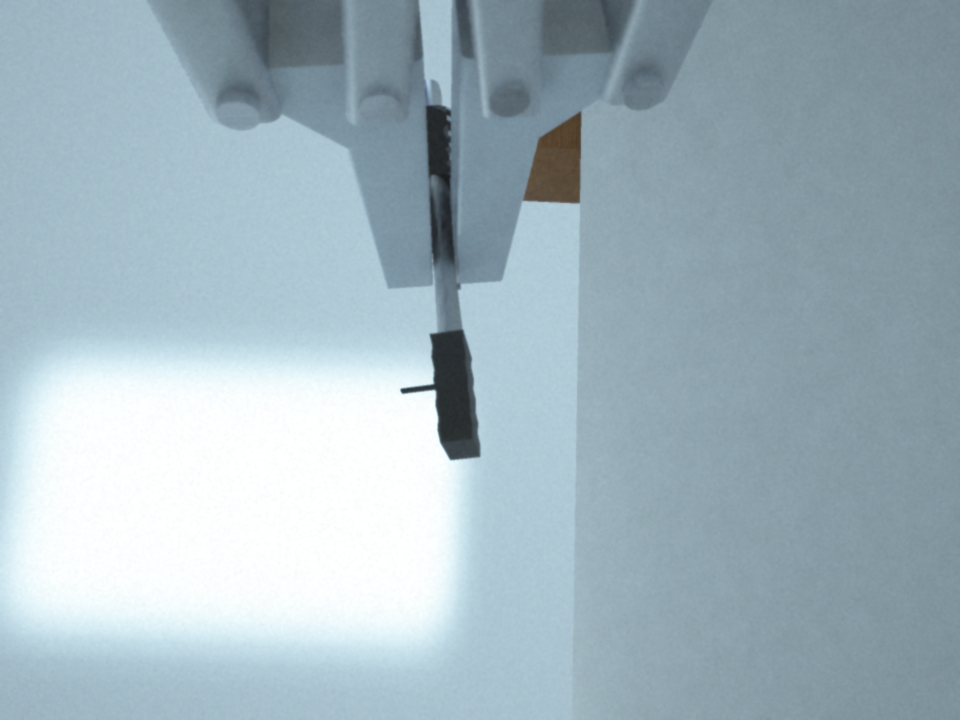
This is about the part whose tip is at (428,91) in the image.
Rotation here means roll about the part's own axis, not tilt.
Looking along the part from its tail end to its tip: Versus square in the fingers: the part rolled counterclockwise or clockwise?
counterclockwise
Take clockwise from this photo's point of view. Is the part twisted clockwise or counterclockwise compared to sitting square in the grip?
counterclockwise
